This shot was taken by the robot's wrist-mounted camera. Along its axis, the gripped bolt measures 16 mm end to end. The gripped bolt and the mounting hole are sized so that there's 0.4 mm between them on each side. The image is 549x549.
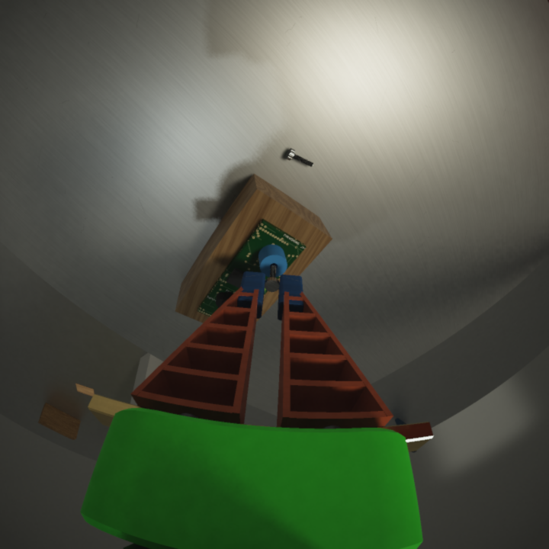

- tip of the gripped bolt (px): (273, 267)
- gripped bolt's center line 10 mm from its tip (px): (272, 278)
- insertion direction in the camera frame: [-0.11, -0.60, 0.80]
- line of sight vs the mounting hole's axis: 35.6°
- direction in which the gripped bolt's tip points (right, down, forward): [0.05, -0.56, 0.82]
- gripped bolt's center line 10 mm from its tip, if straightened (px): (275, 279)
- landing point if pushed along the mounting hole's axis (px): (273, 265)
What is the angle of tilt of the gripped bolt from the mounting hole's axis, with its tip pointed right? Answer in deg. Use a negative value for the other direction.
8.6
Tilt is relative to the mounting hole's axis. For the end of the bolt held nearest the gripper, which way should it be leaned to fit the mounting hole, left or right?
right
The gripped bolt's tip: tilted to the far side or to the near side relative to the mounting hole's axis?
far side
